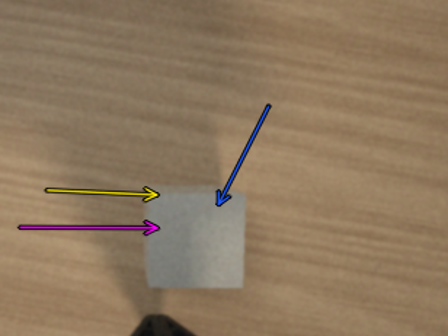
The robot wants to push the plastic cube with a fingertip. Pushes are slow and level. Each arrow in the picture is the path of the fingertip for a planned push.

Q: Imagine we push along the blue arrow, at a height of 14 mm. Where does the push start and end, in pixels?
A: From (268, 106) to (218, 204)

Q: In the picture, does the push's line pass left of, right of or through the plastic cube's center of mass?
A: Right of it

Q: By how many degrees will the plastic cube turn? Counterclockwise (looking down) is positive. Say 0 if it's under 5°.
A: -10
